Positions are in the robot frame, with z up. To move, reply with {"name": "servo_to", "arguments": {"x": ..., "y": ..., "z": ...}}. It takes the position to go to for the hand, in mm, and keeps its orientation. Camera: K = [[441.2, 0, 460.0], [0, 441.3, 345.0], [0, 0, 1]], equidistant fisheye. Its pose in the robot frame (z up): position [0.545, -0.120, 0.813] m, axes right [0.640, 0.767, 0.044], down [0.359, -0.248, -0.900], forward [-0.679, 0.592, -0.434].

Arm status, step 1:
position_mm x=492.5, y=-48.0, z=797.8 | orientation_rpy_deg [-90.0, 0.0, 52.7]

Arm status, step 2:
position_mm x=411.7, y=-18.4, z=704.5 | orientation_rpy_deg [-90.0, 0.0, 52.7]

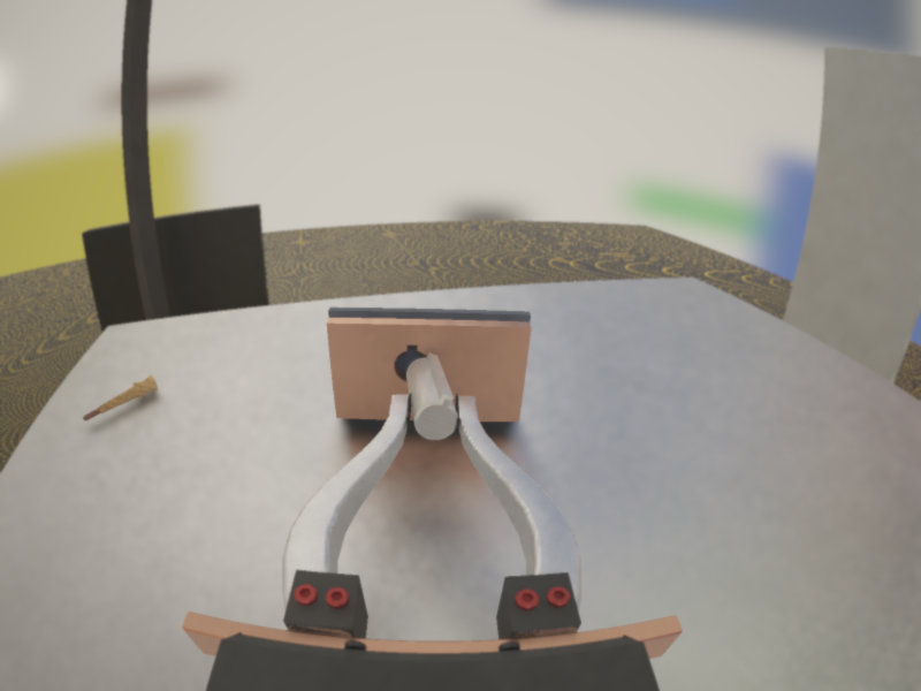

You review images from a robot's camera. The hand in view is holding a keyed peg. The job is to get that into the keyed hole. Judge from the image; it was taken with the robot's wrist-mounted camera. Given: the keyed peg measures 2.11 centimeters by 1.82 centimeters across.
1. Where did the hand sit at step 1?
x=492.5, y=-48.0, z=797.8
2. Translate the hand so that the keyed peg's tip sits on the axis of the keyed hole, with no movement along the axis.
{"name": "servo_to", "arguments": {"x": 408.1, "y": -23.2, "z": 707.1}}
